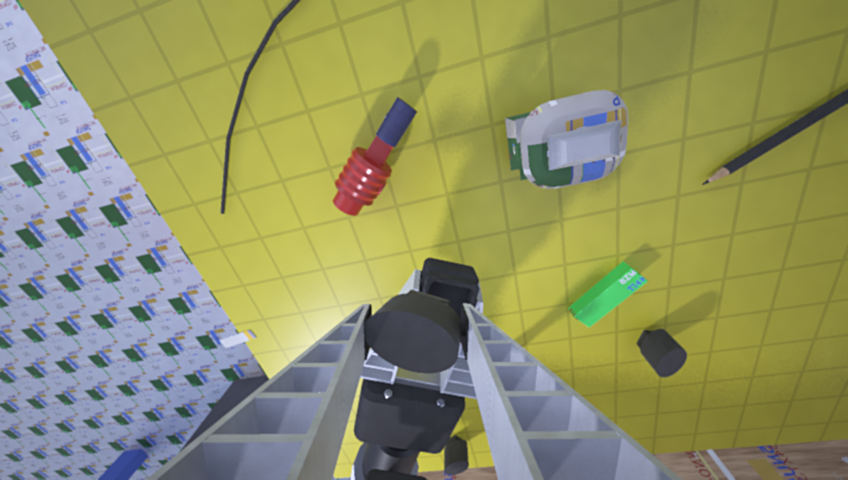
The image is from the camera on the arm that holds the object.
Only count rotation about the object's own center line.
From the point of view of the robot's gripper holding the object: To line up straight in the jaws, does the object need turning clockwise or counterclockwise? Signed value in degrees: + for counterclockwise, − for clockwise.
13
